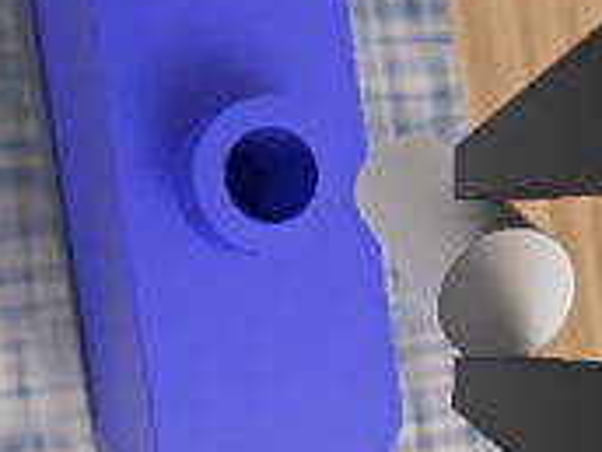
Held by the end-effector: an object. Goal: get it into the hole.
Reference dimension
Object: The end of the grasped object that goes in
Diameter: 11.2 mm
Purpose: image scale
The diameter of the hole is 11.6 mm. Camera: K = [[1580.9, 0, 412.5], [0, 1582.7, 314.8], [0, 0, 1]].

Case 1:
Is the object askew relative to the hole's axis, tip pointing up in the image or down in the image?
up
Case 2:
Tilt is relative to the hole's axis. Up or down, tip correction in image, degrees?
Down 22.6°
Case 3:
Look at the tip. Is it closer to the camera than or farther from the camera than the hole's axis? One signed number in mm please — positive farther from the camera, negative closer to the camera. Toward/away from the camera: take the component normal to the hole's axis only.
2.0
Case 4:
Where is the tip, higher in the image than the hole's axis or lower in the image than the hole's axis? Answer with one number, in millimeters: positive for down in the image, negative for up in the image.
3.9
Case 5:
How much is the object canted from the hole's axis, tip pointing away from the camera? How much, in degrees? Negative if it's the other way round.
5.2
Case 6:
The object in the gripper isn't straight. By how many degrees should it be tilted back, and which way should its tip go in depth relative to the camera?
5.2°, tip toward the camera
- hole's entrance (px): [271, 175]
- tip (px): [408, 187]
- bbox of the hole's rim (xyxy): [223, 126, 318, 224]
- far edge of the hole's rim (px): [317, 166]
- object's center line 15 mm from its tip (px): [461, 247]
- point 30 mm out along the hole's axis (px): [349, 157]
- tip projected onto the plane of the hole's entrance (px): [294, 204]
